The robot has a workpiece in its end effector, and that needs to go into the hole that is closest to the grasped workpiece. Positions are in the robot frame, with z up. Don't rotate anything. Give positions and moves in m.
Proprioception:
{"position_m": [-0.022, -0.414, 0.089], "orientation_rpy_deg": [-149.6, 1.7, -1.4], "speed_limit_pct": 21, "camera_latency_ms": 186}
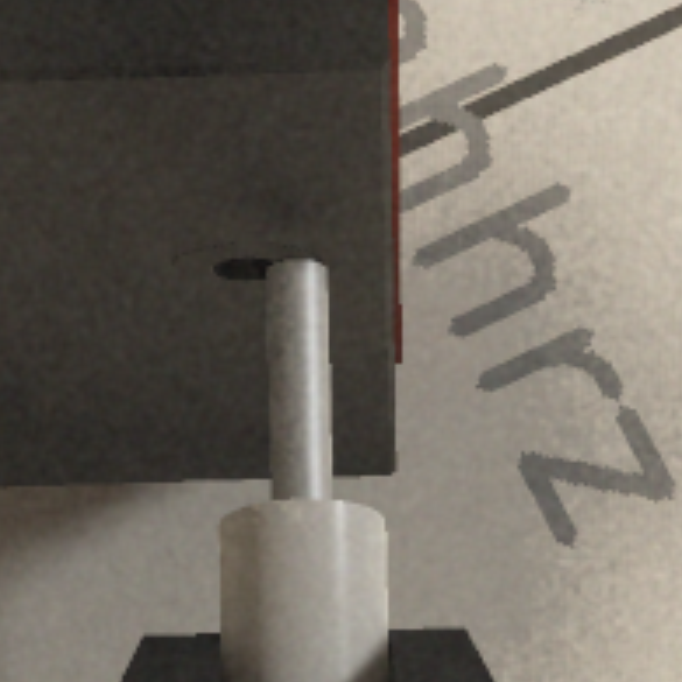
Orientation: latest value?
[-149.6, 1.7, -1.4]

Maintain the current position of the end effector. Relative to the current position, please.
[0.000, 0.000, 0.000]
